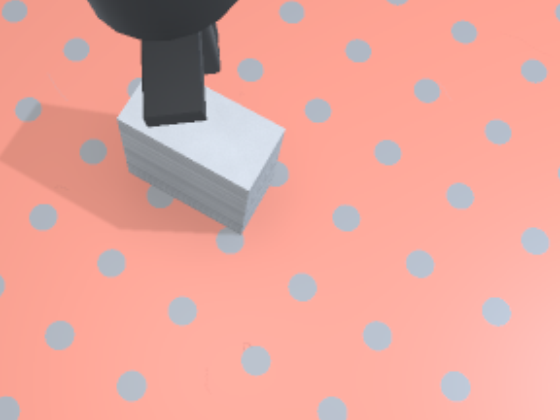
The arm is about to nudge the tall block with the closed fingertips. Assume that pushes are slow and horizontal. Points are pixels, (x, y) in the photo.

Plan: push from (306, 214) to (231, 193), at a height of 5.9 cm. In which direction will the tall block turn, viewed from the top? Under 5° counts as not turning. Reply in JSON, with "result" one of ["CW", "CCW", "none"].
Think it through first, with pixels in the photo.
In the photo, it goes mostly left.
The center of mass is at (200, 152). Projected to the push's height, it's at (200, 134).
The push's line passes below the center of mass.
Pushing left, below the center of mass, turns it clockwise.
Answer: {"result": "CW"}
